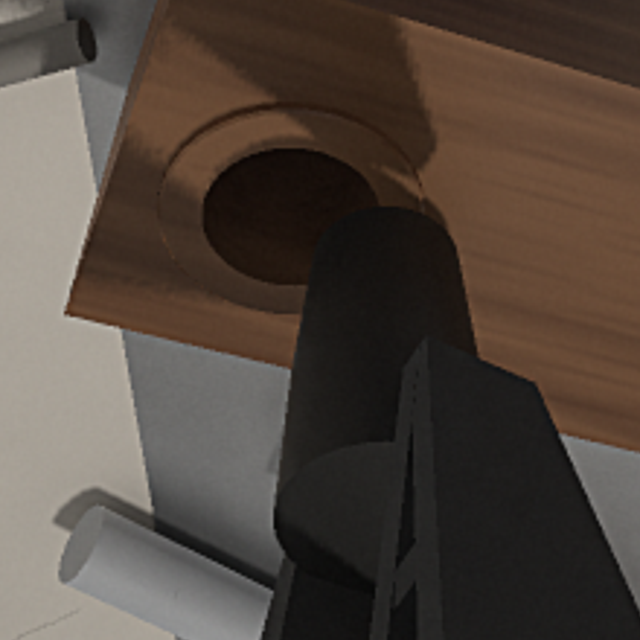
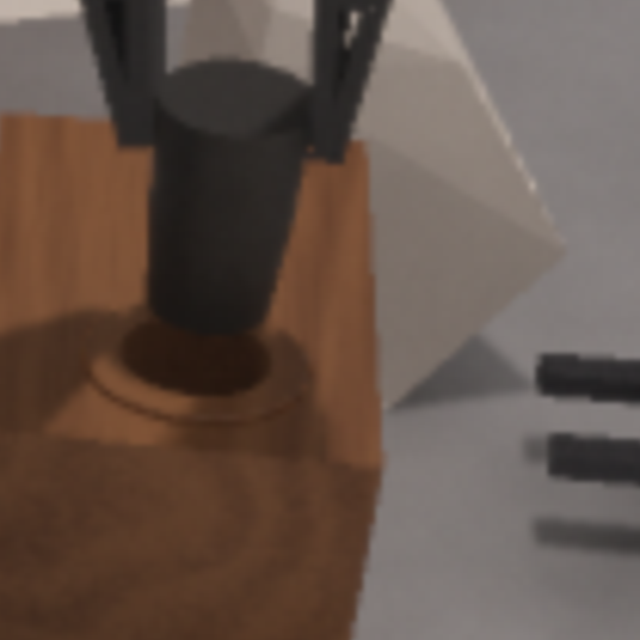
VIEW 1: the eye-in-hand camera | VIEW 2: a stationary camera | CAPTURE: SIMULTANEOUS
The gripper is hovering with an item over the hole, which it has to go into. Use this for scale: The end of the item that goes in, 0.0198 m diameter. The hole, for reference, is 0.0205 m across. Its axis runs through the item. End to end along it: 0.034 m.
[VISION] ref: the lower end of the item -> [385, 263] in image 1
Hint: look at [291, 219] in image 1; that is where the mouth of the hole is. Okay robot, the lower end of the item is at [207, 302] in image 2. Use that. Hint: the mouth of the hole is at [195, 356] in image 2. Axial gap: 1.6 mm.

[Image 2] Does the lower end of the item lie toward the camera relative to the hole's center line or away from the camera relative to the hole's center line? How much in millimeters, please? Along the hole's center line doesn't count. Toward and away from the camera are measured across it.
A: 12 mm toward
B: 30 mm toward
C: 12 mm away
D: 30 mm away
C

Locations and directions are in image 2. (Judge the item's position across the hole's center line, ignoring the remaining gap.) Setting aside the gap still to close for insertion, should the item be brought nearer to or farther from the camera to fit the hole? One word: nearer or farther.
nearer

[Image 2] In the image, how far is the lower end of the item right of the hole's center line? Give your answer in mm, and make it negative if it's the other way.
1

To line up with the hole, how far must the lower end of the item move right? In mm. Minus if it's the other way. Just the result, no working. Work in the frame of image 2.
-1

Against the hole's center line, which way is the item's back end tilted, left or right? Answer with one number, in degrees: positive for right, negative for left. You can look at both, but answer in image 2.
0

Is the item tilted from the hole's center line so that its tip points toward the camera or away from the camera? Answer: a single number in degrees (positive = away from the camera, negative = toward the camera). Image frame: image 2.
1
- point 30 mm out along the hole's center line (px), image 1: [274, 438]
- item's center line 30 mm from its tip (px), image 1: [386, 487]
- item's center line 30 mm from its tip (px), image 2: [234, 119]
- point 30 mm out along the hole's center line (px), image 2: [223, 171]
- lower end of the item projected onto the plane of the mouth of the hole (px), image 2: [206, 311]
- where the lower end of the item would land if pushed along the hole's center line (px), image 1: [385, 254]

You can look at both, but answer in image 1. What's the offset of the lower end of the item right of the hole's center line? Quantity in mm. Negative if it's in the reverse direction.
11

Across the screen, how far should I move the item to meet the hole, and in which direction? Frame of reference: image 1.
11 mm to the left
